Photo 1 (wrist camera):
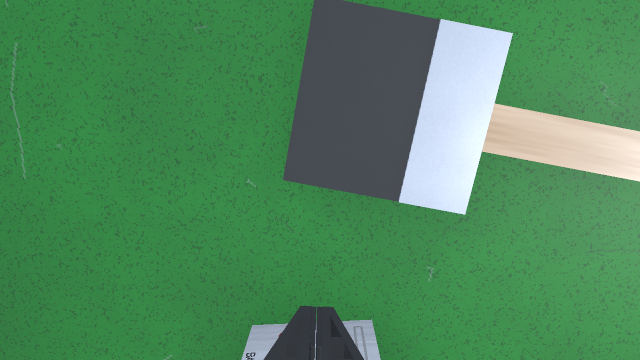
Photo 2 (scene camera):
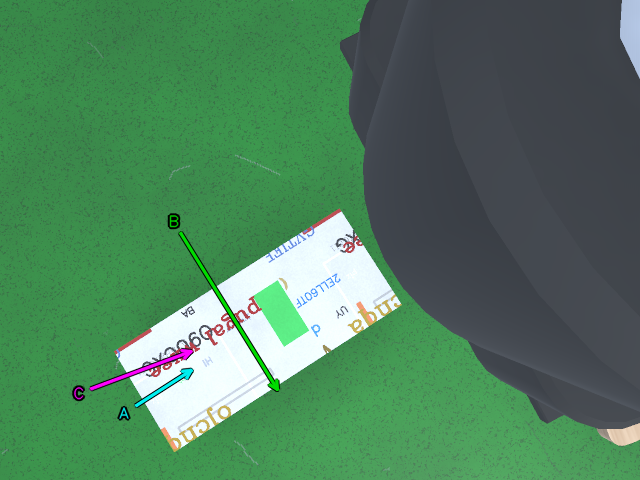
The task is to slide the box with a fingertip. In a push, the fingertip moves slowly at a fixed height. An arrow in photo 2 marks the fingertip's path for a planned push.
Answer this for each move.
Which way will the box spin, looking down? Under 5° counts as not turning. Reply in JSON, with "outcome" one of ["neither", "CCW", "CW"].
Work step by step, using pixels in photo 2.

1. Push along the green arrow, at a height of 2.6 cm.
Center of mass: (263, 324)
Path: (180, 233) to (277, 389)
Looking along the push, its line passes 1.0 cm right of the center of mass.
Pushing on the right turns it counterclockwise.
Answer: {"outcome": "CCW"}
